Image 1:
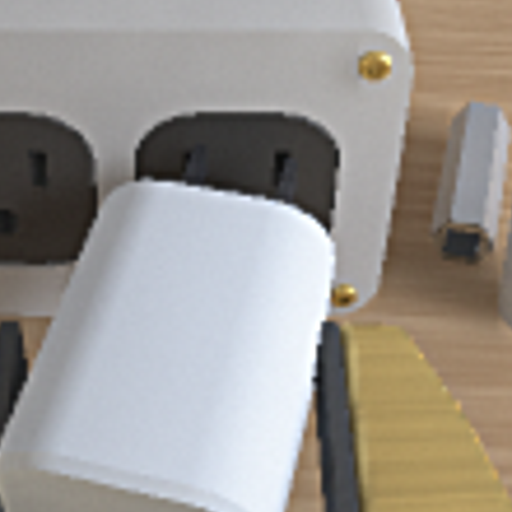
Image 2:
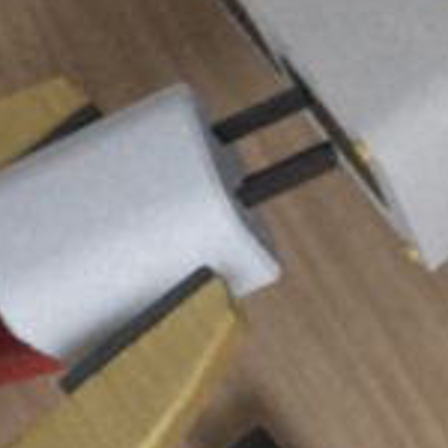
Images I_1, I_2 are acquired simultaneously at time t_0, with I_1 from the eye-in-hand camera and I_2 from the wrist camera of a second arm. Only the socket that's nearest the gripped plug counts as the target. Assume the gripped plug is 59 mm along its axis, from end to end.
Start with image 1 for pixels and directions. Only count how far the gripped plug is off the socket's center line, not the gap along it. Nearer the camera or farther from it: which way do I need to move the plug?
Farther from it.

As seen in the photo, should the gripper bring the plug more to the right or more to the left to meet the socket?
It should bring it more to the left.

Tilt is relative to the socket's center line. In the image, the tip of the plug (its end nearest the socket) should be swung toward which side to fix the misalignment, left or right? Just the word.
left

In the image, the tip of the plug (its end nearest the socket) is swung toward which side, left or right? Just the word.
right
